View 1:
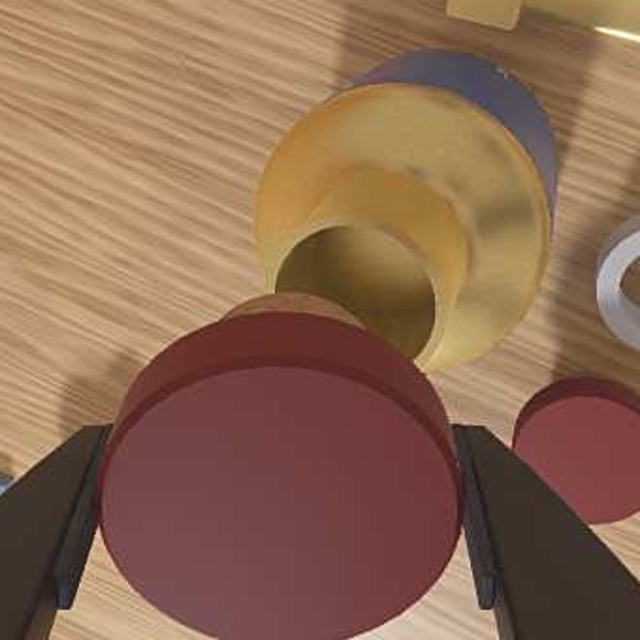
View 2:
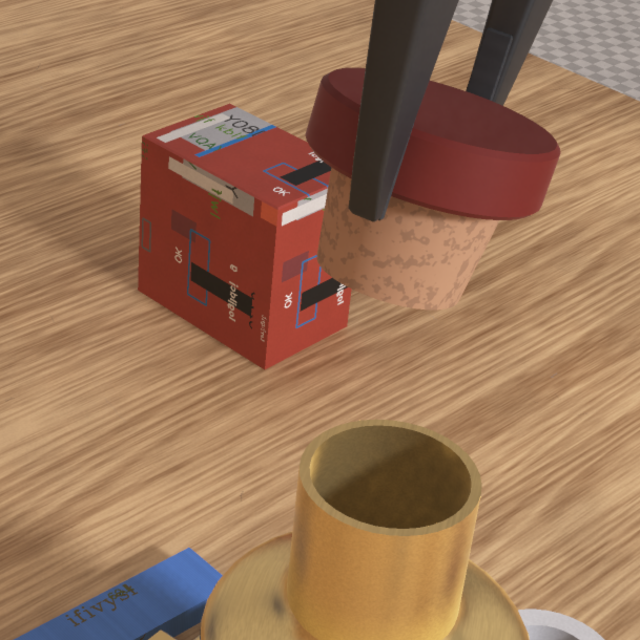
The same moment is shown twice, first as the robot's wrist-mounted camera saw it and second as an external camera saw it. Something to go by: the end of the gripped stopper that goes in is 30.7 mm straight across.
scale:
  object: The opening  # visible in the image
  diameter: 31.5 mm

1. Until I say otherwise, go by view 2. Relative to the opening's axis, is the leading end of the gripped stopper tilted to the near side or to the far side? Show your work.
If it were straight, the gripped stopper would be seen about 59° from end-on
It's seen about 71° from end-on
Its rear end leans 71 - 59 = 12° to the far side, so its leading end points to the near side
Answer: near side
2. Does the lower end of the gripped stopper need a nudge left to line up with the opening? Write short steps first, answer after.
Leading end at x=388, y=276, opening at x=390, y=474
Gap along the axis ≈ 43.3 mm
Pushed straight in, it lands at x=363, y=464
Its miss has a component of 28.4 px left
Scale that way ≈ 5.15 px/mm
Offset = 28.4 / 5.15 = 5.5 mm
Answer: no
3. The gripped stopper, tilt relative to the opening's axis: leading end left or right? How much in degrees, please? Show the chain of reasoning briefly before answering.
Leading end at x=388, y=276
30 mm back along its center line: x=439, y=119
If it were straight, that would be at x=408, y=126
The difference has a component of 29.7 px right
At about 5.88 px/mm, that's 29.7 / 5.88 = 5.1 mm
Its rear end leans asin(5.1 / 30) = 10° that way, so its leading end points left
Answer: left, 10°
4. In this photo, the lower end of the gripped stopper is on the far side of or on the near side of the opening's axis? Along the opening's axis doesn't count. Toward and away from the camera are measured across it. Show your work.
View 2: leading end at x=388, y=276, opening at x=390, y=474
View 1: leading end at x=289, y=374, opening at x=353, y=304
Let g be the gap along the axis, d the offset away from view 2's camera, and s the offset to the right in view 2
s ≈ -5.5 mm
In view 2 it looks 35.1 mm out along the axis: 0.78 g + 0.62 d + 0.01 s = 35.1
In view 1 it looks 13.6 mm out along the axis: 0.42 g - 0.66 d + 0.62 s = 13.6
Solving: g = 43.5 mm, d = 1.9 mm
Answer: far side
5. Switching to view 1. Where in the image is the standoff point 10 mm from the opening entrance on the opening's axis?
x=340, y=324
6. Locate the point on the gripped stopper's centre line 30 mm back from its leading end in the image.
x=280, y=508
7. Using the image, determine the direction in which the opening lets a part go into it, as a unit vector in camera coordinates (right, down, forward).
[0.25, -0.34, 0.91]
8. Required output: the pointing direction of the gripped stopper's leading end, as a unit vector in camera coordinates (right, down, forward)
[0.00, -0.43, 0.90]
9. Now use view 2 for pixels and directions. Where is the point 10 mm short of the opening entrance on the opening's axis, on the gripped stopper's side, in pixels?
x=396, y=434
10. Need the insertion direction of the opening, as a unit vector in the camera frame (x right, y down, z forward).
[-0.07, 0.83, 0.56]
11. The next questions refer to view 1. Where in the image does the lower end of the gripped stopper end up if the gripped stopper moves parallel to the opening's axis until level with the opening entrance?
x=355, y=275
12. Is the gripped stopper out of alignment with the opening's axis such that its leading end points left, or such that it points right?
left
